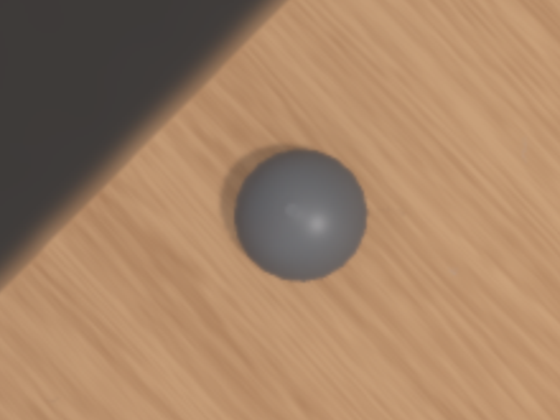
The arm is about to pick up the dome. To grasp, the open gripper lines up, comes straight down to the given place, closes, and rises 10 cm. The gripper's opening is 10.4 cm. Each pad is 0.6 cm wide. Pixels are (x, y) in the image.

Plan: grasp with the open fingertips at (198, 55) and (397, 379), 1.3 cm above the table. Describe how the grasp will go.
It slips out of the fingers as they lift.
